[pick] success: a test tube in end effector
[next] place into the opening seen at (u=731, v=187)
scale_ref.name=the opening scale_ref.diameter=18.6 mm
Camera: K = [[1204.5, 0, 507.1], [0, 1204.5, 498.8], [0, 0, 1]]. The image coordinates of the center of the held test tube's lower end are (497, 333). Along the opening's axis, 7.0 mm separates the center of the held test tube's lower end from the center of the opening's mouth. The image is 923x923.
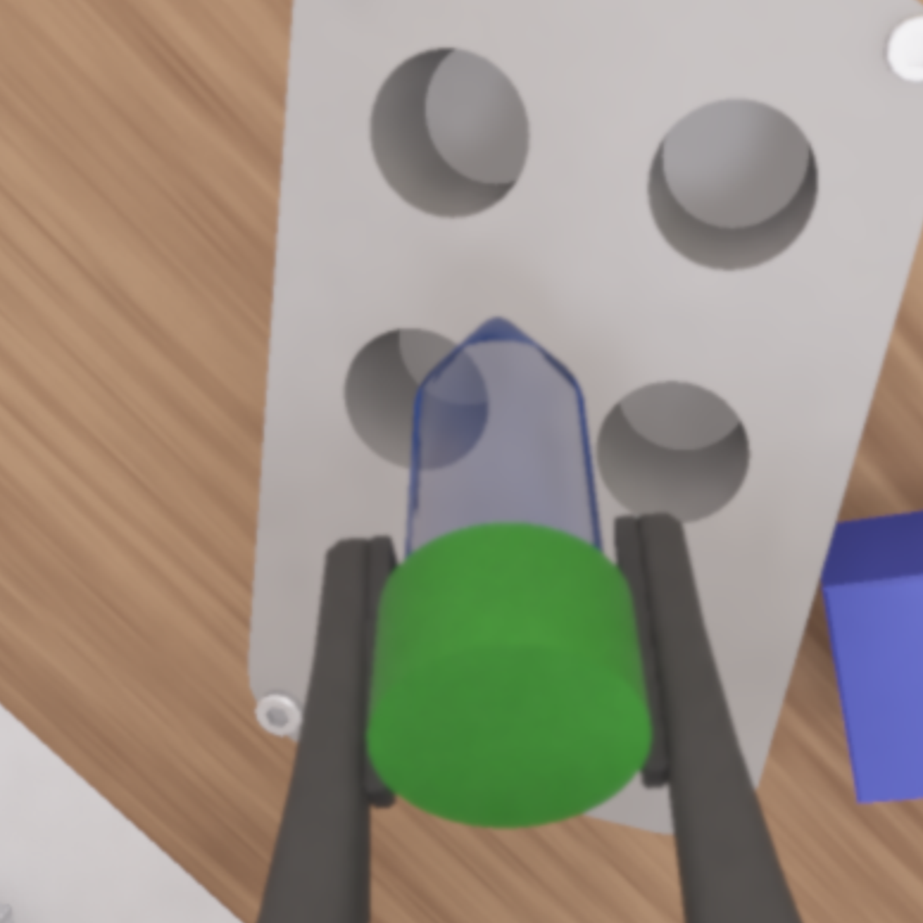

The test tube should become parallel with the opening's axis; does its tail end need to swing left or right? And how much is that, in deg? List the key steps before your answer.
Tip at (497, 333)
50 mm back along its center line: (506, 655)
If it were straight, that would be at (371, 508)
The difference has a component of 123.3 px right
At about 12.41 px/mm, that's 123.3 / 12.41 = 9.9 mm
Its tail end leans asin(9.9 / 50) = 11° that way, so its tip points left
Answer: 11° left
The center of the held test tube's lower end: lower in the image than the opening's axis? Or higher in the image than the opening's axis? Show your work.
Tip at (497, 333), opening at (731, 187)
Gap along the axis ≈ 7.0 mm
Pushed straight in, it lands at (508, 317)
Its miss has a component of 139.2 px down in the image
Scale that way ≈ 8.73 px/mm
Offset = 139.2 / 8.73 = 15.9 mm
Answer: lower
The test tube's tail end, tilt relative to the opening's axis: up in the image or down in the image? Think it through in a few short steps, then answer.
Tip at (497, 333)
50 mm back along its center line: (506, 655)
If it were straight, that would be at (371, 508)
The difference has a component of 152.9 px down in the image
At about 11.31 px/mm, that's 152.9 / 11.31 = 13.5 mm
Its tail end leans asin(13.5 / 50) = 16° that way, so its tip points up in the image
Answer: down
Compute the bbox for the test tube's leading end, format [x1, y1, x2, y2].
[478, 316, 517, 350]
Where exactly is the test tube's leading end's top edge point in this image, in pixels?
(497, 316)
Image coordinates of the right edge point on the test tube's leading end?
(517, 332)
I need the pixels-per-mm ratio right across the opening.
9.2
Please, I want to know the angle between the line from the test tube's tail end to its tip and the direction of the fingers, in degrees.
15
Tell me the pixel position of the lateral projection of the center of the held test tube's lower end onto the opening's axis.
(730, 197)
